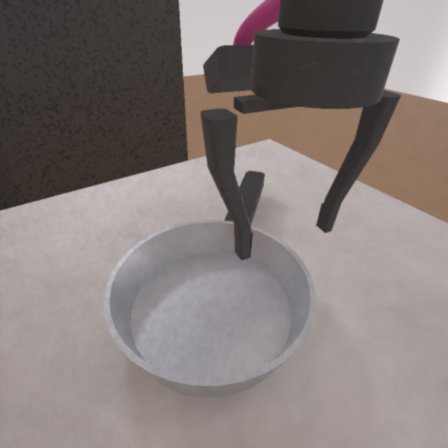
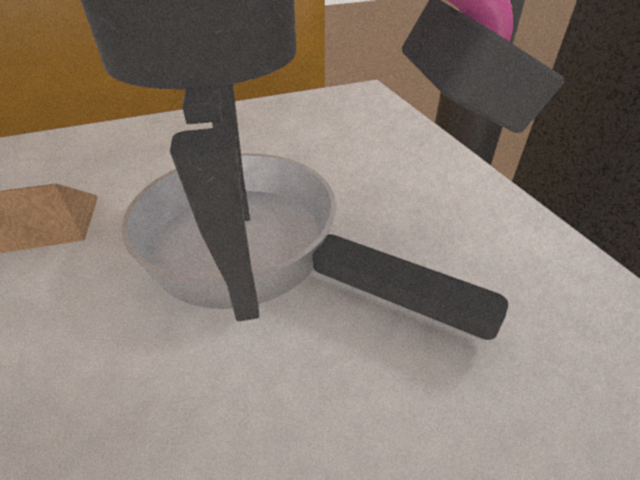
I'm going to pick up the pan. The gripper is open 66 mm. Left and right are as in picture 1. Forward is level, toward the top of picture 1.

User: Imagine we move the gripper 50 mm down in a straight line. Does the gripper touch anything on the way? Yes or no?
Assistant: Yes
